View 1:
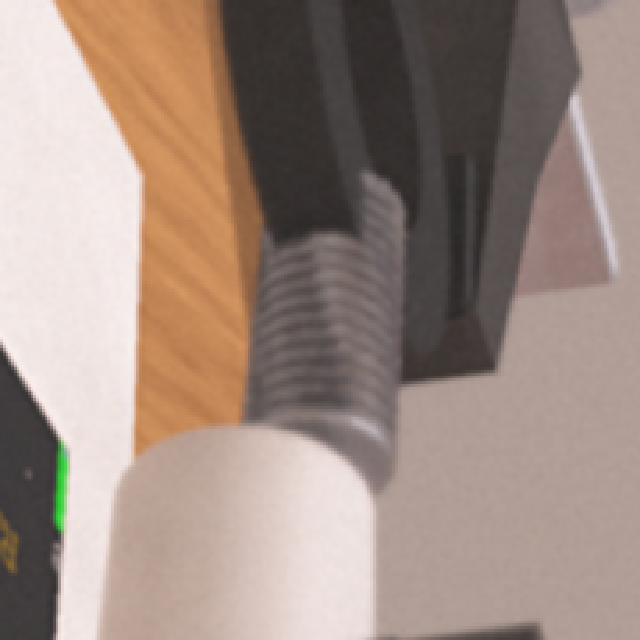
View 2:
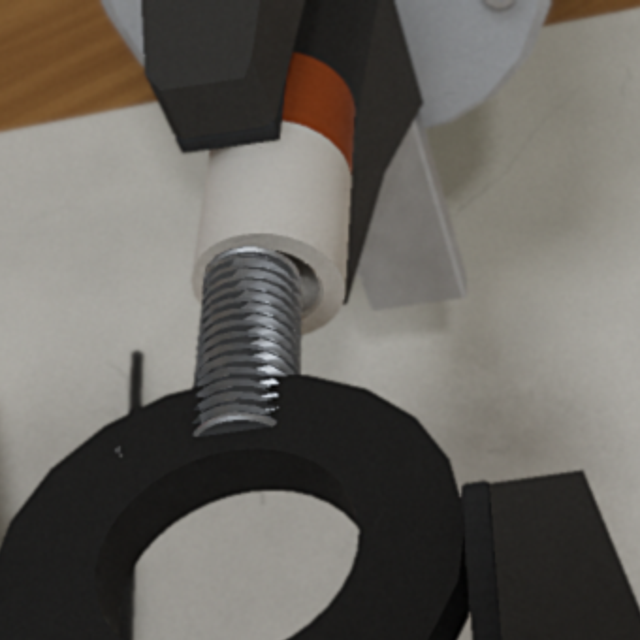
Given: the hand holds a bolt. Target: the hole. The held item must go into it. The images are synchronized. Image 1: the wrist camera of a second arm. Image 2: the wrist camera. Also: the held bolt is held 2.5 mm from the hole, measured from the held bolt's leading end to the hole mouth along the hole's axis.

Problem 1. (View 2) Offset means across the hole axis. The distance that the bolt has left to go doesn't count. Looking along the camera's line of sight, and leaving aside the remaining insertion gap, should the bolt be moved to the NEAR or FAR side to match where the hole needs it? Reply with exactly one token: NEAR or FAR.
FAR
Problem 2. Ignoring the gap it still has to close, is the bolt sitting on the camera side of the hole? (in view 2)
Yes
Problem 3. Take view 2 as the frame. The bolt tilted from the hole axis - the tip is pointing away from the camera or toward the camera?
Away
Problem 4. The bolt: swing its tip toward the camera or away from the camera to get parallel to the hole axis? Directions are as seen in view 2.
Toward
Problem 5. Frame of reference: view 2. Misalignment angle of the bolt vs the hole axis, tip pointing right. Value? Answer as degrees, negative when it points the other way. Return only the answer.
-2
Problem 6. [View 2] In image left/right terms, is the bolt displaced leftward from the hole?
Yes
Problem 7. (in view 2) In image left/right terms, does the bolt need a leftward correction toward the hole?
No
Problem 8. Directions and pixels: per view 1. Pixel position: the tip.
(317, 467)
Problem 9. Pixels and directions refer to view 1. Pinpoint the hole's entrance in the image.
(244, 514)
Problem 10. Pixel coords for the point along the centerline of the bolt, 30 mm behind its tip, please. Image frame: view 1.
(344, 79)
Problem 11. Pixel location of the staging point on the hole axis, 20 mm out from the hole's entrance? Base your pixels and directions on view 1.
(261, 249)
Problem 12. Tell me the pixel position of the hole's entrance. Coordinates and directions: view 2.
(268, 288)
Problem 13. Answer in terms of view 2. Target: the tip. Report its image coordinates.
(253, 280)
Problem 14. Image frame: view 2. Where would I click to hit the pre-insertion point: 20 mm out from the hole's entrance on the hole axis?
(250, 478)
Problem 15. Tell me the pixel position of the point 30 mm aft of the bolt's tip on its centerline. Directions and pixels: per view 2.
(236, 581)
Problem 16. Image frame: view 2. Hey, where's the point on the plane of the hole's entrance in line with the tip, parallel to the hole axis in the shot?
(255, 258)
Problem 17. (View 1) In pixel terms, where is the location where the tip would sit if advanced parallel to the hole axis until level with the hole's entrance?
(315, 504)
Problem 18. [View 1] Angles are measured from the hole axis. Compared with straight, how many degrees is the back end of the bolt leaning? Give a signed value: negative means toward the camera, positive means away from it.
-4°
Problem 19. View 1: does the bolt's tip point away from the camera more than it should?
yes
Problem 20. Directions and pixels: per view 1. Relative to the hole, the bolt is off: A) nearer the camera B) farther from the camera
A
